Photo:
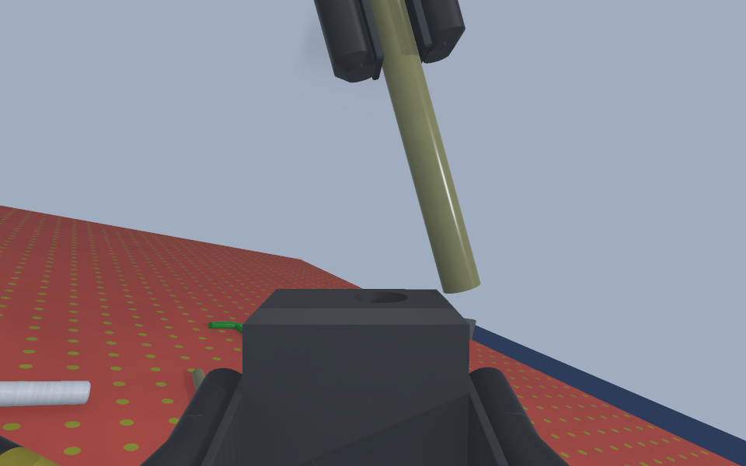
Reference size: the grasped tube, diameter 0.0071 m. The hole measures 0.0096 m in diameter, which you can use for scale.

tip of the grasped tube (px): [461, 287]
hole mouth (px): [380, 296]
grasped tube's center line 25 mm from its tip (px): [426, 157]
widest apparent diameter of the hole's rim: 54 px
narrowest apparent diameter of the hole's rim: 11 px
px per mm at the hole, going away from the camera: 1.3
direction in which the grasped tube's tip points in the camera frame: [0.27, 0.96, 0.03]
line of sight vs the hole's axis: 78 degrees
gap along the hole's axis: 1.1 mm
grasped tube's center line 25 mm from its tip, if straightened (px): [463, 152]
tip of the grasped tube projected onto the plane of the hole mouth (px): [461, 293]
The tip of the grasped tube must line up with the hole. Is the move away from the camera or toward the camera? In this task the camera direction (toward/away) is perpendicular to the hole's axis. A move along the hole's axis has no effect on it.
toward
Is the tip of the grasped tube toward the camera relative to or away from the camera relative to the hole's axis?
away
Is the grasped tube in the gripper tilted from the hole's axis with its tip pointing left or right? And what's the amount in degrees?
16 degrees right
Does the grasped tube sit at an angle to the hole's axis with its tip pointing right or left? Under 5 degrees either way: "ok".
right
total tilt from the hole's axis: 16 degrees
